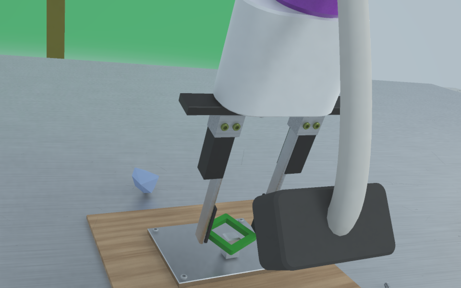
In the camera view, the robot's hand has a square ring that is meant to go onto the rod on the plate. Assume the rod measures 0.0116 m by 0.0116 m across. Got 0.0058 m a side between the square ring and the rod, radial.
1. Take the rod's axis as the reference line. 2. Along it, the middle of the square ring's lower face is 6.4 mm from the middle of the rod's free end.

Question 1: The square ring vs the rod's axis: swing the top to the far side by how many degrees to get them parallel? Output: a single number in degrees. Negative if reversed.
7
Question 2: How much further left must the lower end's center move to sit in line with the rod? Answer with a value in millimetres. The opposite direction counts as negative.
-3.4
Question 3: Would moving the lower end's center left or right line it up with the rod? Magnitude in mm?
Right, 3.4 mm
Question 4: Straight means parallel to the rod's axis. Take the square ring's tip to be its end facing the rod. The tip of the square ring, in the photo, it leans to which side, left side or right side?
left
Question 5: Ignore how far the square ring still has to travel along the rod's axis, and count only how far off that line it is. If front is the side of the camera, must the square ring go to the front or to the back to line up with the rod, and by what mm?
To the back, 13.0 mm.
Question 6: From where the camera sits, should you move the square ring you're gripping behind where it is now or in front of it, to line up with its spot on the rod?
Behind
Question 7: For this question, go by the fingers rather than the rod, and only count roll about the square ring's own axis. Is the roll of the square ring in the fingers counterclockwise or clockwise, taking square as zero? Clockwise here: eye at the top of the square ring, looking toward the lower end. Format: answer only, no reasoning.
Counterclockwise
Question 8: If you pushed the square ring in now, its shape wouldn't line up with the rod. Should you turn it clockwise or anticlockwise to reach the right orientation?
Turn it clockwise.
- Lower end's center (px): x=227, y=235
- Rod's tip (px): x=231, y=235
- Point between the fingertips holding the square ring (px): x=229, y=234
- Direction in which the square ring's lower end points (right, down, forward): [-0.26, 0.87, 0.42]
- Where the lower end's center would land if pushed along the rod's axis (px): x=226, y=242
